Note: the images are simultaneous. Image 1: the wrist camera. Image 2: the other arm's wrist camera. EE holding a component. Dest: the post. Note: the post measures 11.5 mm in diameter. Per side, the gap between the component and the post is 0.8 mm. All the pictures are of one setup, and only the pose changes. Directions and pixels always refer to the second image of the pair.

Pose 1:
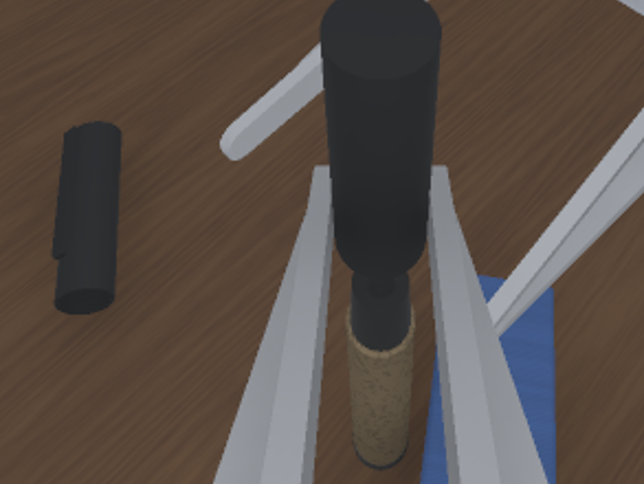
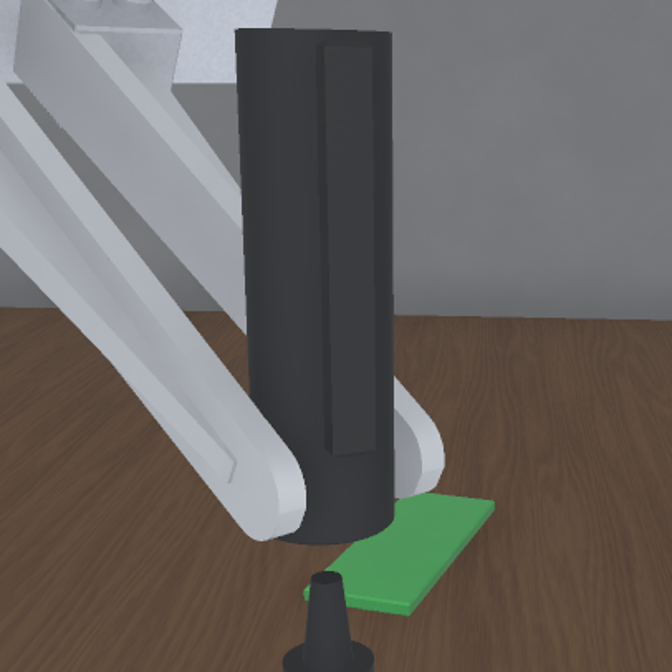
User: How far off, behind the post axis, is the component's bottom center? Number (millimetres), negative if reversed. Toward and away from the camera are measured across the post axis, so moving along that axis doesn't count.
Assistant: 0

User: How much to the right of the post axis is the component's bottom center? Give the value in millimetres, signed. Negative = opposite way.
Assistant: 0

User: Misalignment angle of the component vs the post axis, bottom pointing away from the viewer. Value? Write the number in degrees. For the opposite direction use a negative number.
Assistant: 0
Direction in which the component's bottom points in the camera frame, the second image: [-0.02, 0.96, 0.28]

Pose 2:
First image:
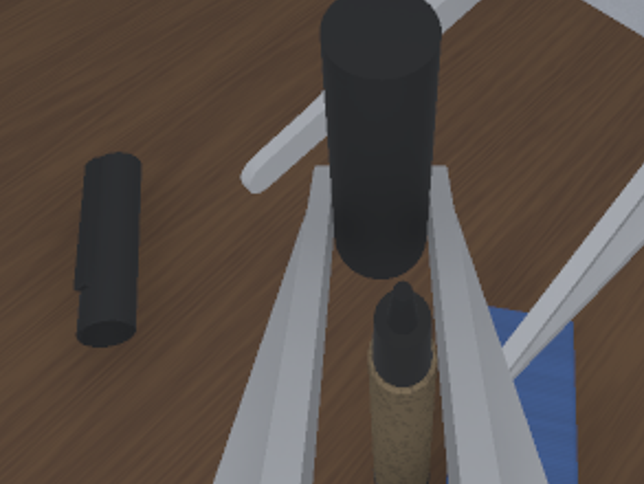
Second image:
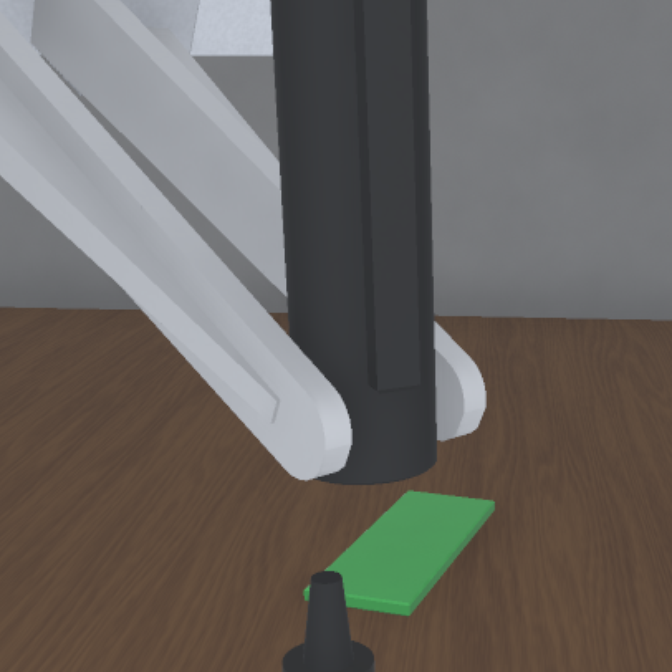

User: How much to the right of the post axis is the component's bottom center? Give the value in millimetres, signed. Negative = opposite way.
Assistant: 5

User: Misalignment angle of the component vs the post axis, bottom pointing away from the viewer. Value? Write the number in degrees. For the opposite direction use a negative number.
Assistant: -1
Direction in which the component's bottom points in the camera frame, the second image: [0.01, 0.96, 0.27]
